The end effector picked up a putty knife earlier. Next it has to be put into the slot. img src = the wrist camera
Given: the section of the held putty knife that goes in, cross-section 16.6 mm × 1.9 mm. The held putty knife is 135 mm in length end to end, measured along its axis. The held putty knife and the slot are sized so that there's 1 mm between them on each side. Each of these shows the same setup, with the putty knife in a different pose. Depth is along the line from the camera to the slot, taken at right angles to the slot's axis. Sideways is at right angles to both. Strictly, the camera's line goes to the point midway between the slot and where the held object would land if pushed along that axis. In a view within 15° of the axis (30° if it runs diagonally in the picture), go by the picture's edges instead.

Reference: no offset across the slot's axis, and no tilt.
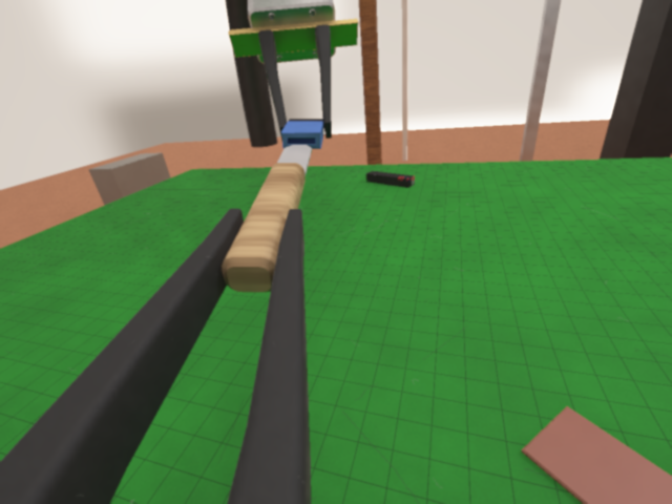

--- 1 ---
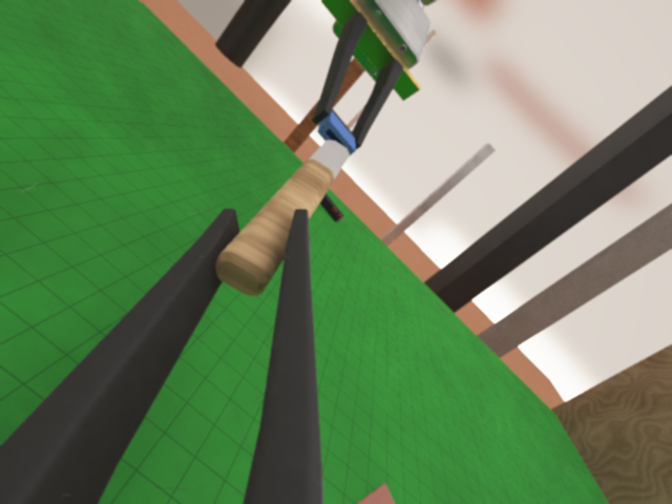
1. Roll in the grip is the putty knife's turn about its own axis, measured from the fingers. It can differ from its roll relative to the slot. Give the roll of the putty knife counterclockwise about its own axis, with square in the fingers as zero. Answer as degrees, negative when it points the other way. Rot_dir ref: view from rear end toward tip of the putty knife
-29

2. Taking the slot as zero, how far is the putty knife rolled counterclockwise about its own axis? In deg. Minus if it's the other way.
20

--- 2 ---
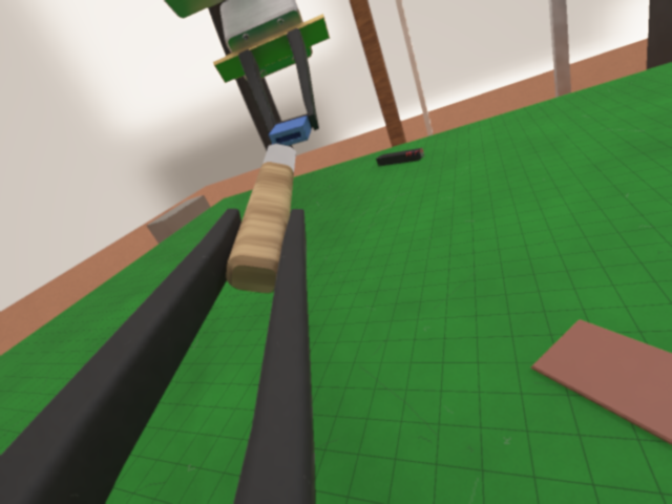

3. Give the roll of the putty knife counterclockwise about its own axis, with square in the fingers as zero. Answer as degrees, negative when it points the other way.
-13

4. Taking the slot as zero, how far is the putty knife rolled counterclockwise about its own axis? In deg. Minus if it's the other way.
-28

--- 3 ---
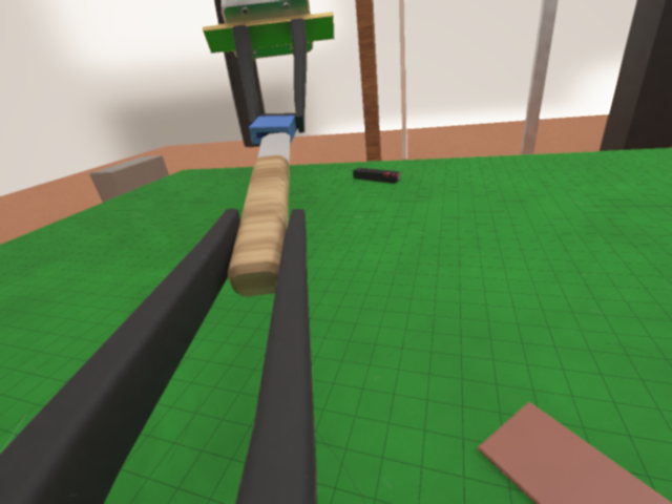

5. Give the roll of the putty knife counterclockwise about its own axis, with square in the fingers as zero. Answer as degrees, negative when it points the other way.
4

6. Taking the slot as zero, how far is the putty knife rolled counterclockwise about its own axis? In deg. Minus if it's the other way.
3

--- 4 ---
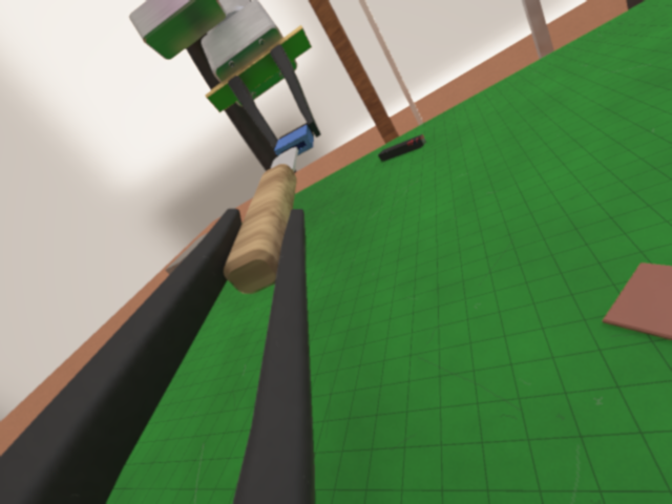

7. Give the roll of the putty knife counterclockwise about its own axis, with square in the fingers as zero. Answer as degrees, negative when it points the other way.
27

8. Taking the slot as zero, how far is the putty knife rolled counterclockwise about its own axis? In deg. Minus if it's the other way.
1

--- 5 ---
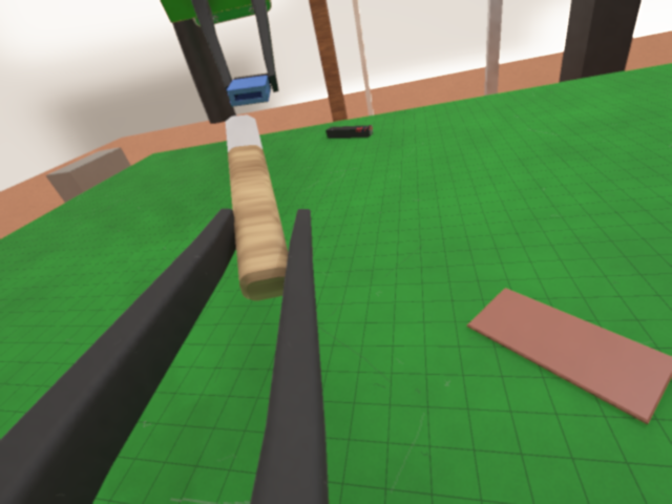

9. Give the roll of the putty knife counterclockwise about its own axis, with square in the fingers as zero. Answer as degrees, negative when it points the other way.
-2

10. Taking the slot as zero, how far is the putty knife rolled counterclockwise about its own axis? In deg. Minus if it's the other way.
-6
